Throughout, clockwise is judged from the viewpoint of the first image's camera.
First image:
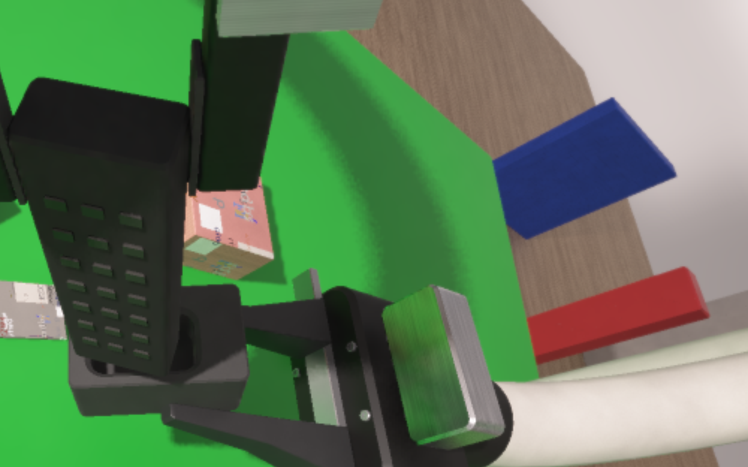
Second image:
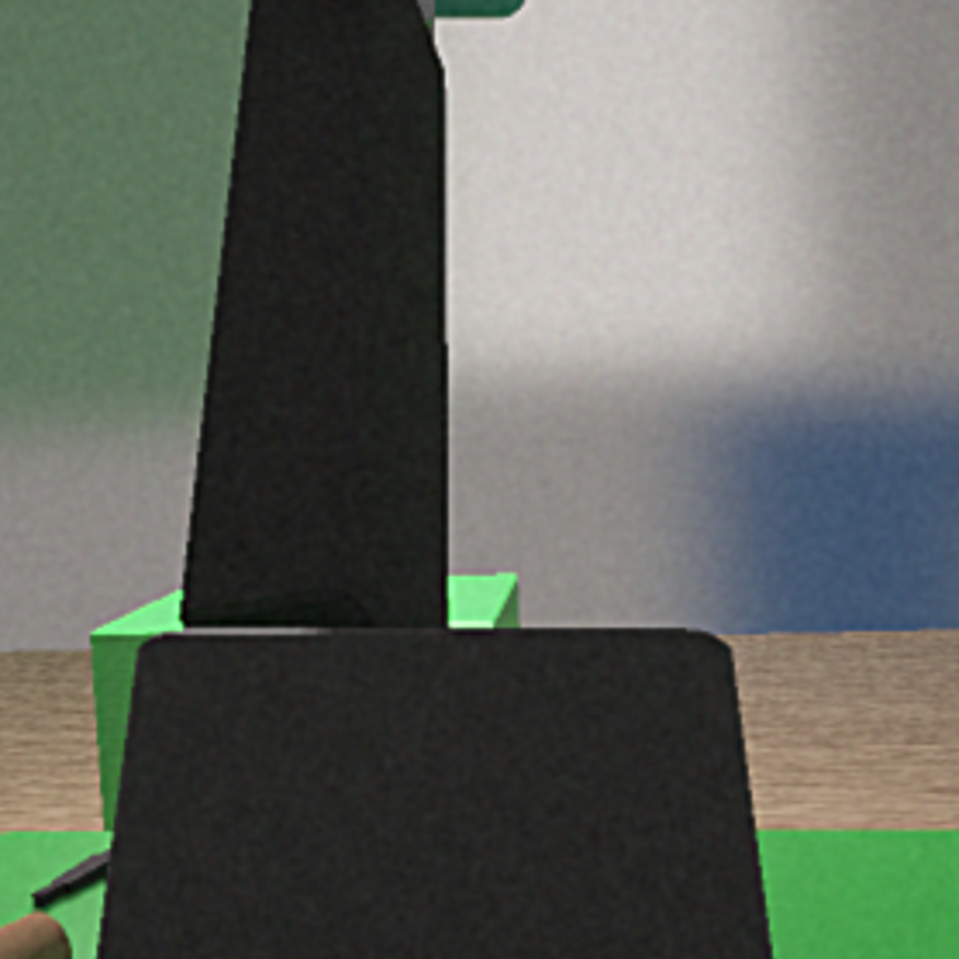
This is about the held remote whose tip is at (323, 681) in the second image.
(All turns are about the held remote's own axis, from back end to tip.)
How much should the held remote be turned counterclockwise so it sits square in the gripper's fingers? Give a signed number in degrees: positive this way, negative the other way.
+18
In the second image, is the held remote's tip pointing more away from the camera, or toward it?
Toward
